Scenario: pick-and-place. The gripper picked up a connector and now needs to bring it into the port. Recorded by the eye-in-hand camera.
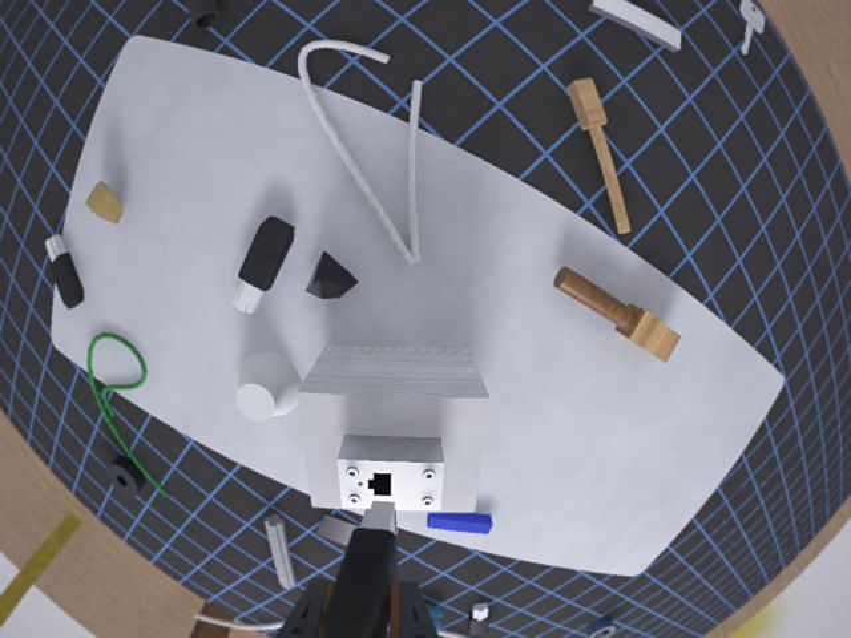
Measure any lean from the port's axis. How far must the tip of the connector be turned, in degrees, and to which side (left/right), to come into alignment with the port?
6 degrees, left
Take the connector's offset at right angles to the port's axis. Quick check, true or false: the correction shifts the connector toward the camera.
False
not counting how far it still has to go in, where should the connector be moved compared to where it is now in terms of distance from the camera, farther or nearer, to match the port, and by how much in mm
farther, 17.1 mm
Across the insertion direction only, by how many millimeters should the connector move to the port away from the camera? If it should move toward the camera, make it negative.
+17.1 mm
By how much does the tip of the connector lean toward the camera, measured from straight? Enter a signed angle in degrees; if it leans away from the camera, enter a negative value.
-3°
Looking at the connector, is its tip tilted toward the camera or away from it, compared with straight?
away
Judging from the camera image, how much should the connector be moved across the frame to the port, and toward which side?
1.8 mm toward the left
